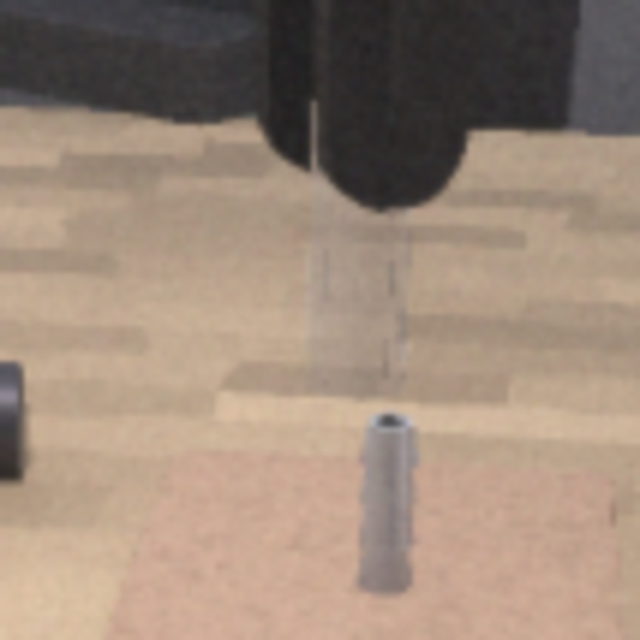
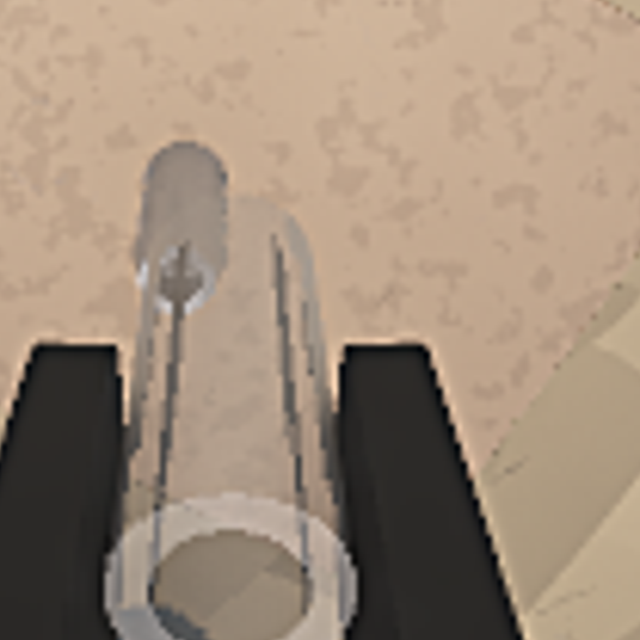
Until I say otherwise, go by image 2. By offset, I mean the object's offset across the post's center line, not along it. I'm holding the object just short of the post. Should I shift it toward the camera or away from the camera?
I should shift it away from the camera.
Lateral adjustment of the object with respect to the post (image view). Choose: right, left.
Left
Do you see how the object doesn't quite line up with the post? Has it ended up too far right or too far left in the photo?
It's ended up too far right.
